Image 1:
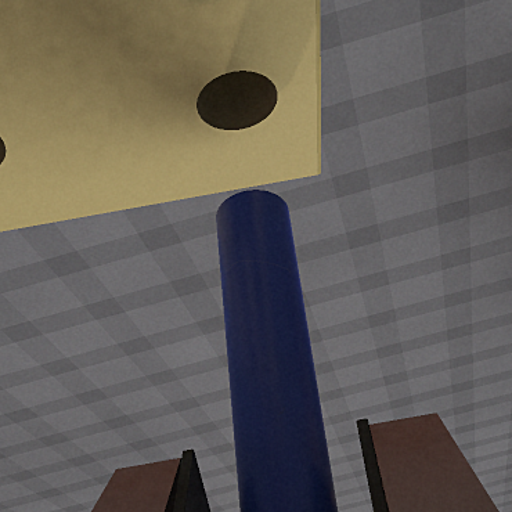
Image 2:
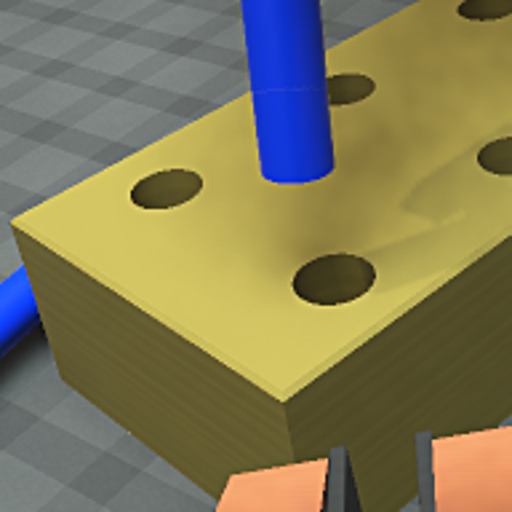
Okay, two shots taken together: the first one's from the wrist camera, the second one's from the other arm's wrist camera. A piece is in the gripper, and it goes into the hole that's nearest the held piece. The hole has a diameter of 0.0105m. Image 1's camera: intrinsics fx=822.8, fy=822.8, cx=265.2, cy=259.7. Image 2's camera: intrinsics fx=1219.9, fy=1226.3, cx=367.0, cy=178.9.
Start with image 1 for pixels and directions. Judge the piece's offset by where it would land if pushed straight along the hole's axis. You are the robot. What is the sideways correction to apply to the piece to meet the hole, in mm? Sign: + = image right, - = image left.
+1 mm
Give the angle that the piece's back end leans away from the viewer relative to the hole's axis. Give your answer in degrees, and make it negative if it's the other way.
-8
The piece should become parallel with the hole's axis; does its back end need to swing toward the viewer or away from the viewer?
Away
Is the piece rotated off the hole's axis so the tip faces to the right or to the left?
Right
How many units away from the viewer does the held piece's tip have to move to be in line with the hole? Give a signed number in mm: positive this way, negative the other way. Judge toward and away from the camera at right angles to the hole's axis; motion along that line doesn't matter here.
-2
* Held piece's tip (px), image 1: (252, 216)
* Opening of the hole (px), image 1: (237, 101)
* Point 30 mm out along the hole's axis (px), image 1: (281, 300)
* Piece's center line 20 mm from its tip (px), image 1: (269, 356)
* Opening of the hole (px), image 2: (334, 278)
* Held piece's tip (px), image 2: (297, 168)
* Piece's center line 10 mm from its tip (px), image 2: (289, 87)
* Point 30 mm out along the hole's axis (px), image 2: (299, 63)
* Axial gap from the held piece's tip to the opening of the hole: 17 mm
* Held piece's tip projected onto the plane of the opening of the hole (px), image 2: (317, 283)
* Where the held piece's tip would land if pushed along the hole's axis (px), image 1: (230, 113)
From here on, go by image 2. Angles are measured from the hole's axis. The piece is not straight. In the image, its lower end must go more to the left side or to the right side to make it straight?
right
